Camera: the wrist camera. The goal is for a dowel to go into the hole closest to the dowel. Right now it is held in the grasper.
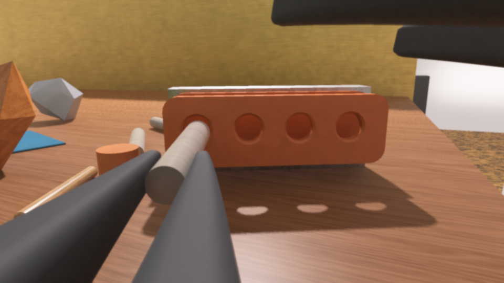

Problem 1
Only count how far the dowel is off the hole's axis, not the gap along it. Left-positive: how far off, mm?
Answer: -1.6 mm
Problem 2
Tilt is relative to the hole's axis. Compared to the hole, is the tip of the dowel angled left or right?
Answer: Right.
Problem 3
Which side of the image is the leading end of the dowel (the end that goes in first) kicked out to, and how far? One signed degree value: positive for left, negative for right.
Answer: -2°
